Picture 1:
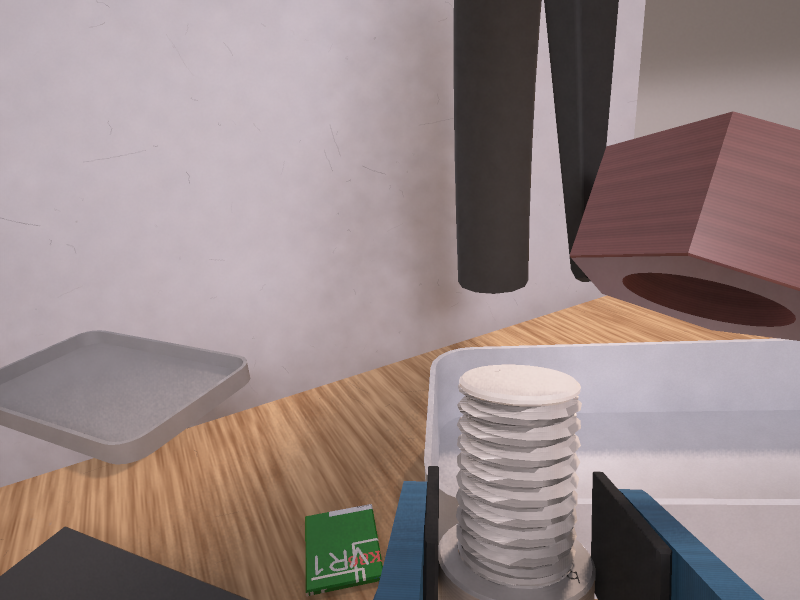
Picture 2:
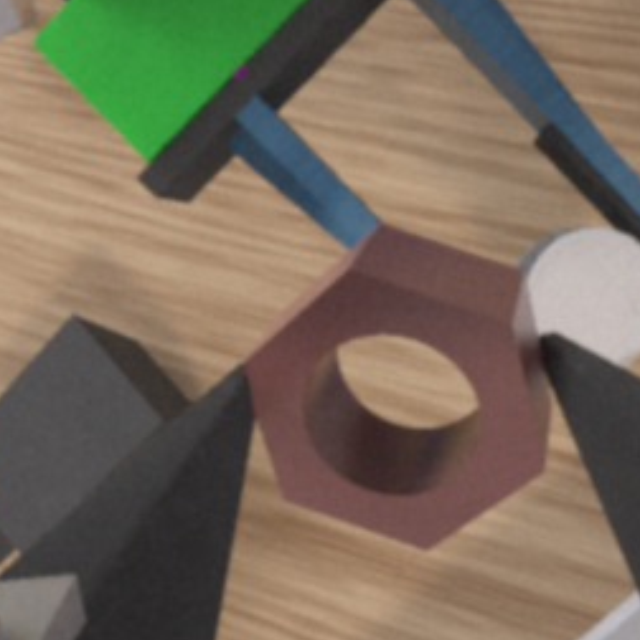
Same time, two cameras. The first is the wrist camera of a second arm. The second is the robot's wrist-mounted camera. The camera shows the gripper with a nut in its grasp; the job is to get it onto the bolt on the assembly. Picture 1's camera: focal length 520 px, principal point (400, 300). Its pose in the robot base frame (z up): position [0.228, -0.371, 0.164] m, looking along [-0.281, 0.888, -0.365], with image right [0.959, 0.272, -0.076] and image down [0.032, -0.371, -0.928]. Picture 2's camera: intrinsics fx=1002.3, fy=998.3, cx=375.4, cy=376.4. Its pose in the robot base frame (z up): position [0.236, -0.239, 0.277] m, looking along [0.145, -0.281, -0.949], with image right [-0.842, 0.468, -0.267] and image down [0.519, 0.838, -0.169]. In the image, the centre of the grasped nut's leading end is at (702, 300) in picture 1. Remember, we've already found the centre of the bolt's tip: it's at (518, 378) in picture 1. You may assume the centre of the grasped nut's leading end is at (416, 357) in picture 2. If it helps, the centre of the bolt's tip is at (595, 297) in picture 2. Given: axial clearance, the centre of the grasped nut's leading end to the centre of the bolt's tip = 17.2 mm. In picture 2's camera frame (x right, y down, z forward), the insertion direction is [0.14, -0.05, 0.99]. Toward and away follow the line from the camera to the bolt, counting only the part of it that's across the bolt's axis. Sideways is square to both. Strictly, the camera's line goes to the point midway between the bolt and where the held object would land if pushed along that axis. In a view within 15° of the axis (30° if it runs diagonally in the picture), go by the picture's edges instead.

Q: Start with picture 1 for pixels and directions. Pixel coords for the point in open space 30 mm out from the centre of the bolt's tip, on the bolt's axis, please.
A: (522, 223)

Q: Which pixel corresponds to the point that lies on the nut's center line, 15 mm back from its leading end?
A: (728, 215)

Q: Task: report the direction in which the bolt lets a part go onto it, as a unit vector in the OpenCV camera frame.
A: [0.01, 0.99, 0.13]

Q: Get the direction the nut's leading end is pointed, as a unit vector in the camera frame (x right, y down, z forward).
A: [-0.34, 0.94, -0.08]

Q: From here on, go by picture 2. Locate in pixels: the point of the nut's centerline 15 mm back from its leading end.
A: (397, 401)

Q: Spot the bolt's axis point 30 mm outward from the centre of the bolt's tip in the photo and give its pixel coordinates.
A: (612, 291)

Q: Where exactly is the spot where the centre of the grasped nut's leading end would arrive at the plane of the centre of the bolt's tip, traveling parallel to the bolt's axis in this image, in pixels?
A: (426, 354)

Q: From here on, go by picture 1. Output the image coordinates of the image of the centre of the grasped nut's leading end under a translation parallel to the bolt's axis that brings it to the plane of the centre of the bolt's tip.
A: (694, 402)

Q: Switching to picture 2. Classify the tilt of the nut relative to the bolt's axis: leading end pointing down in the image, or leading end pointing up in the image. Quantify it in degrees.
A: 23° up

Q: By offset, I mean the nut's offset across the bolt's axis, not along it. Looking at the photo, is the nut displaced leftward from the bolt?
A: Yes

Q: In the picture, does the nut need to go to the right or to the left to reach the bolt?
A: It needs to go to the right.

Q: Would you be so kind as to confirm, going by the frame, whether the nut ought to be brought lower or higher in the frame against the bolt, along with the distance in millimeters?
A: Higher, 9.6 mm

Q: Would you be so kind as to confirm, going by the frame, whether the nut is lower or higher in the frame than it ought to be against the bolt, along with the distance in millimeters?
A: Lower, 9.6 mm
